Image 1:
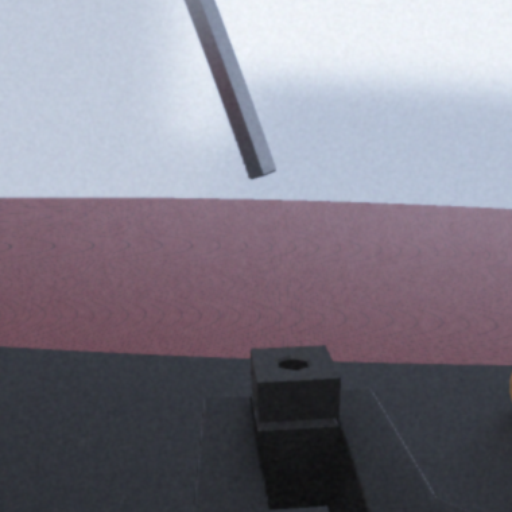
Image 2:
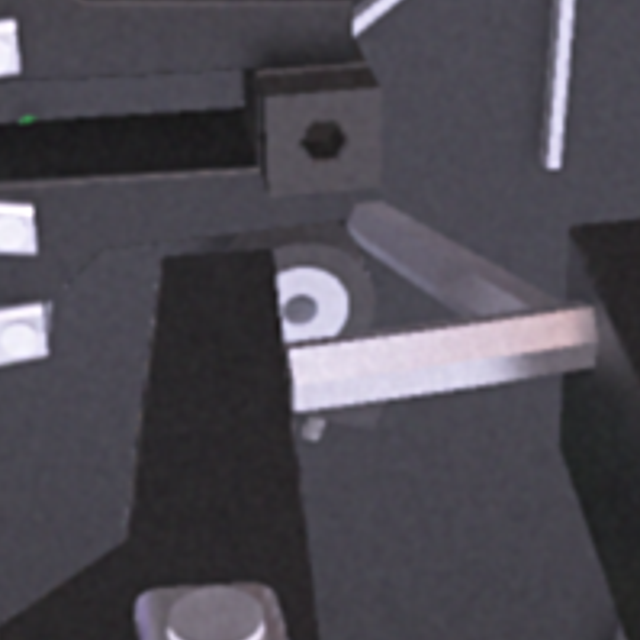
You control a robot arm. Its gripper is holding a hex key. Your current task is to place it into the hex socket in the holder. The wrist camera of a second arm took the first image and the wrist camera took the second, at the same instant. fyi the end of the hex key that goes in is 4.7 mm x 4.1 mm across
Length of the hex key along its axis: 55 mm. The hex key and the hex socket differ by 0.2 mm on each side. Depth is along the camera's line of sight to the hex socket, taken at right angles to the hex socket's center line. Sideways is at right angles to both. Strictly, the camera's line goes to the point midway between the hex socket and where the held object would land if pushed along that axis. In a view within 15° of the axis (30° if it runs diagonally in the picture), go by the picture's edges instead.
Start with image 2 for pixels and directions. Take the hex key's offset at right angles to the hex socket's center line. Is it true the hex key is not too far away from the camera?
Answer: Yes

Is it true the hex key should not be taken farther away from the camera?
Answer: No

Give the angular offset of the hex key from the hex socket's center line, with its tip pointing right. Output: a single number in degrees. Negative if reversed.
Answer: -9

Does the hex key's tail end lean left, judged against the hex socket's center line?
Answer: no

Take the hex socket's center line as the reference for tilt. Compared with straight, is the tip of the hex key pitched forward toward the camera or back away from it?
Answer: The tip is pitched back away from the camera.

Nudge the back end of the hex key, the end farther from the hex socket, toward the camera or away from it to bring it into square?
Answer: Away from it
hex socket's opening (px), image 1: (293, 362)
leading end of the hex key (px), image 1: (262, 175)
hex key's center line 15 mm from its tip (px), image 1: (227, 76)
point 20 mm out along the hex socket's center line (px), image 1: (293, 237)
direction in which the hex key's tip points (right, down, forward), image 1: [0.34, 0.92, 0.21]
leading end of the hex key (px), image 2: (369, 222)
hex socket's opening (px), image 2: (324, 142)
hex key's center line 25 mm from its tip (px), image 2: (440, 267)
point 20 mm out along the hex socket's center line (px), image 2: (355, 219)
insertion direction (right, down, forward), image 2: [-0.10, -0.31, 0.95]
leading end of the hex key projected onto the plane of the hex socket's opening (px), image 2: (320, 107)
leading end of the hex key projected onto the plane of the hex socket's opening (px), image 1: (265, 364)
